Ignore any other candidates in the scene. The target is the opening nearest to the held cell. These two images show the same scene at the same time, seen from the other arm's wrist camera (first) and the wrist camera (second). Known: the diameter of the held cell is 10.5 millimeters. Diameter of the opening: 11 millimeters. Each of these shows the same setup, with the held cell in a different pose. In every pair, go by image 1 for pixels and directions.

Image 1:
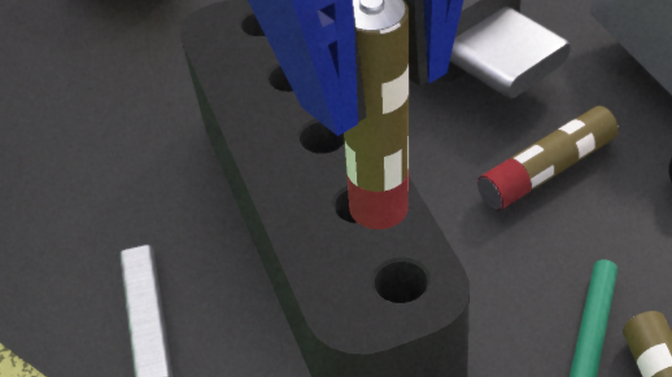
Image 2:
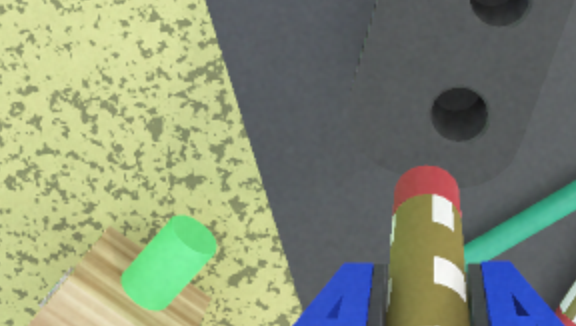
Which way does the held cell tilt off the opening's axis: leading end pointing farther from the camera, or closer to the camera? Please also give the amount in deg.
farther, 3°
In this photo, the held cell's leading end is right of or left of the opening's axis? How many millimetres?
left, 3.1 mm
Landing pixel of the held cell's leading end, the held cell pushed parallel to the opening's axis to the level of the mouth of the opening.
(387, 306)

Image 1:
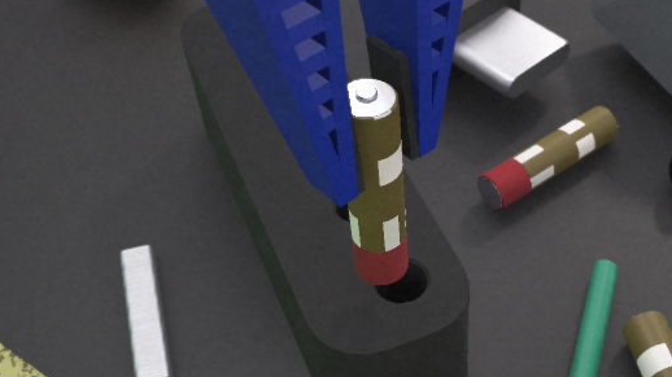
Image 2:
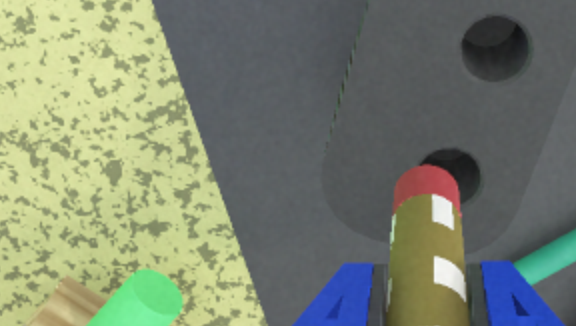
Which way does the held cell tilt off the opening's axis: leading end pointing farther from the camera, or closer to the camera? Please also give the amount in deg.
0°
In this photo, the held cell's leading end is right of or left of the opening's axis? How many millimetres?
left, 3.6 mm
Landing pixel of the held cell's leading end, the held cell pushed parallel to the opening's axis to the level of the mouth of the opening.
(383, 287)

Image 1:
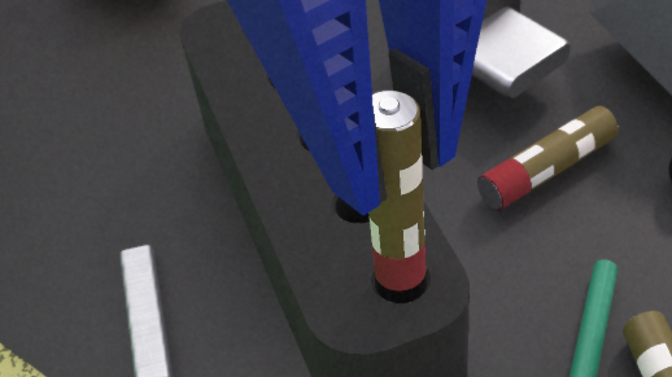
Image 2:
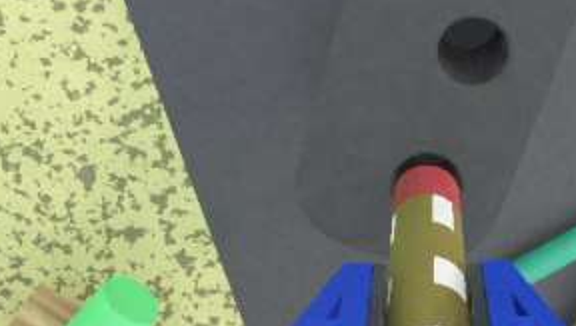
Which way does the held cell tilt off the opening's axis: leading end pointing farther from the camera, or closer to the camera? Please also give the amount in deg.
0°
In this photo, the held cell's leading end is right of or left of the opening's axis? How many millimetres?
0.0 mm
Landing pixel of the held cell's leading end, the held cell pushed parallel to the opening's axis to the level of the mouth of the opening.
(401, 280)
